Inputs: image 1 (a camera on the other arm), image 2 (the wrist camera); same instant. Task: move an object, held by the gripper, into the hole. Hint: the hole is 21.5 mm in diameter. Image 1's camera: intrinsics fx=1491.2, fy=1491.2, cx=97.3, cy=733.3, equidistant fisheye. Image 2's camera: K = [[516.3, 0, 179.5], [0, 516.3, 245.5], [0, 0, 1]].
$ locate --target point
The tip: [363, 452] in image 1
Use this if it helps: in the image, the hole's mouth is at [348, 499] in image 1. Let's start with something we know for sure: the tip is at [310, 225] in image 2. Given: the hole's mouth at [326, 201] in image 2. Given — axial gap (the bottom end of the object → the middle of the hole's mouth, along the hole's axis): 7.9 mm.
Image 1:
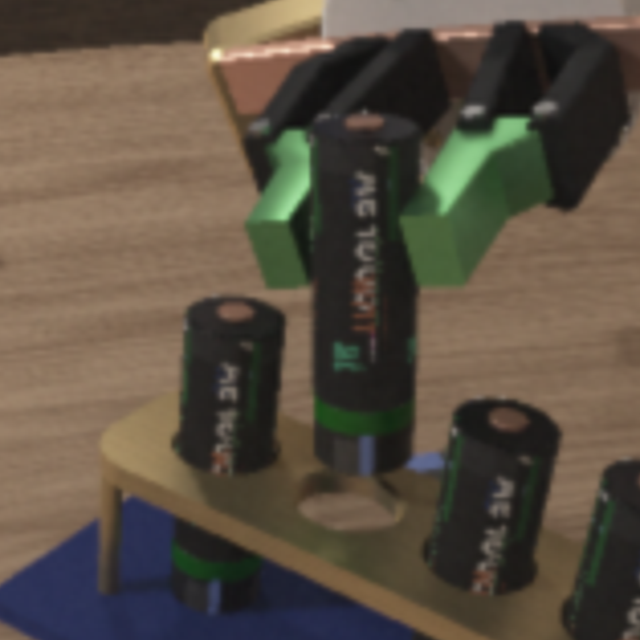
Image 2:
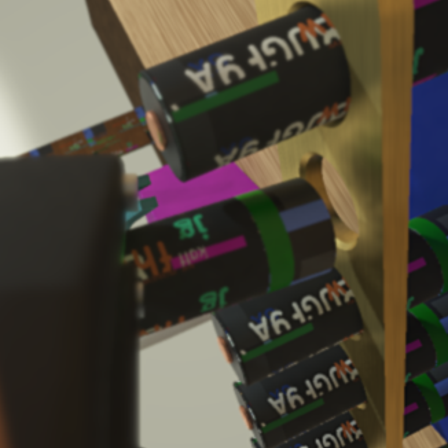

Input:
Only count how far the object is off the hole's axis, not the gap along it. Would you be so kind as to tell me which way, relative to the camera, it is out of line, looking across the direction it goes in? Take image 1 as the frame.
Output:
Away from the camera
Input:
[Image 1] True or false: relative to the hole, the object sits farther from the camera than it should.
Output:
True
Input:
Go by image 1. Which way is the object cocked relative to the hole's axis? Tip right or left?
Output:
right
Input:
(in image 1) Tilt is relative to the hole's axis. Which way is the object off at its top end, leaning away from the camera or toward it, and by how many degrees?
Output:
Away from the camera, 2.1°
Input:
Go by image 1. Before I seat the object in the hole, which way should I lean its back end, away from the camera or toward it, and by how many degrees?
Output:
Toward the camera, by 2.1 degrees.
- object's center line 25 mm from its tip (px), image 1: [364, 342]
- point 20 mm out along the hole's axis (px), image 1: [359, 416]
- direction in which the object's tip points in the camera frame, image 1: [0.08, 0.77, 0.63]
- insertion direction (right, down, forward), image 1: [-0.02, 0.73, 0.68]
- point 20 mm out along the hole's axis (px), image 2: [246, 236]
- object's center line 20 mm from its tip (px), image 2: [222, 253]
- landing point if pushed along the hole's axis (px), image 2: [343, 210]
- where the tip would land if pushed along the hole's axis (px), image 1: [359, 483]
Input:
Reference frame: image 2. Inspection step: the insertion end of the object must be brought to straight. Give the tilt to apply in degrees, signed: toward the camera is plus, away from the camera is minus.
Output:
3.5°
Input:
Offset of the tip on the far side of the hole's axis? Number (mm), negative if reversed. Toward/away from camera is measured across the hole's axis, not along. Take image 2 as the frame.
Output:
-6
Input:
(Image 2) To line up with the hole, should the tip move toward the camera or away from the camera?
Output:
away
